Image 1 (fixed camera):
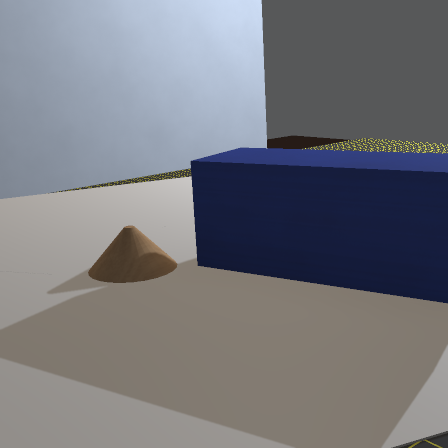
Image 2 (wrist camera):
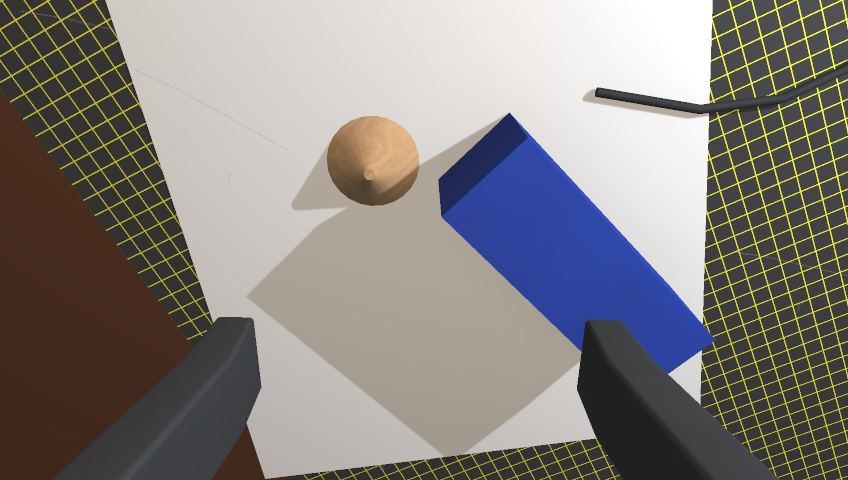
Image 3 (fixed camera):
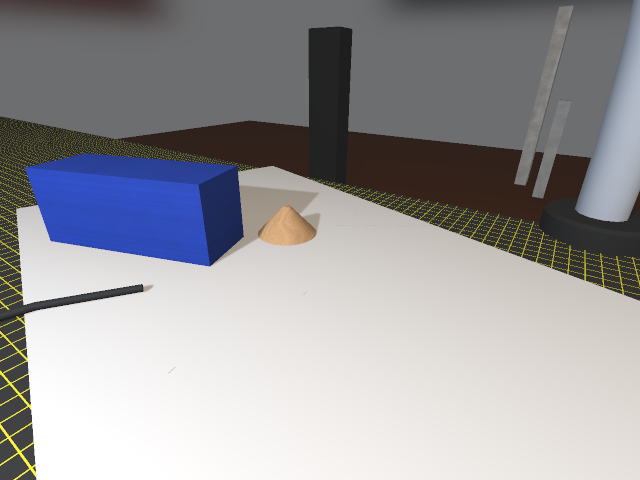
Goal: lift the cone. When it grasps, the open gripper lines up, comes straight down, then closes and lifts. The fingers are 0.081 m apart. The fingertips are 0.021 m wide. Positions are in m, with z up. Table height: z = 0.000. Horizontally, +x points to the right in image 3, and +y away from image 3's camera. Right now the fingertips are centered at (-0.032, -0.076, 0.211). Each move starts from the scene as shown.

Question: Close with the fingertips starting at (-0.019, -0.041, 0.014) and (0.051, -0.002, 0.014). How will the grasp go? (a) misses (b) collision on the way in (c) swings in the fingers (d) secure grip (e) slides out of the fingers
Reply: b

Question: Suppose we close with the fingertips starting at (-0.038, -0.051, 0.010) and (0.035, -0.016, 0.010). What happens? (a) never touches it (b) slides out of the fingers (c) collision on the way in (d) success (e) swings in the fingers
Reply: c

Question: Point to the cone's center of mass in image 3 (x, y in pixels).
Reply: (287, 225)

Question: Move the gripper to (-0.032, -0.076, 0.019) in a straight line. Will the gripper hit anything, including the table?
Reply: Yes.

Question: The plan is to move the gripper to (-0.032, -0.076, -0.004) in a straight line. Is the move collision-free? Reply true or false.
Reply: false
